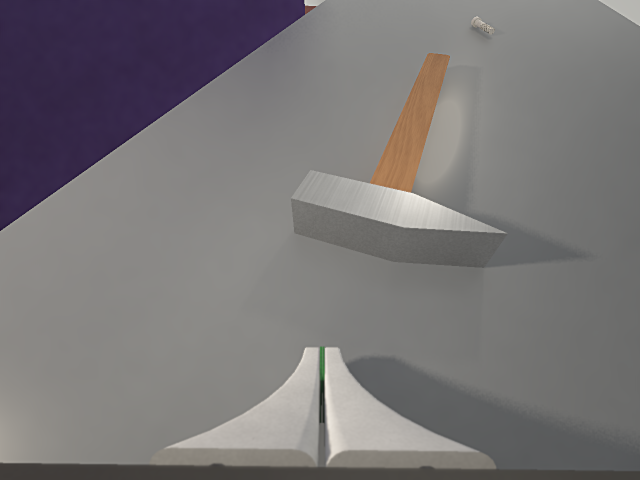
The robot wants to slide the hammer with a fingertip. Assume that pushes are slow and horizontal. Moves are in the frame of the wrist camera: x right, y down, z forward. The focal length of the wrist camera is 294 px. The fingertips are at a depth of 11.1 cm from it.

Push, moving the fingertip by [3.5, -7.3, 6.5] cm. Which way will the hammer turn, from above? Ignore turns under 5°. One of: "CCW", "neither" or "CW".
neither

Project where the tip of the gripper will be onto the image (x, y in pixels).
[380, 197]
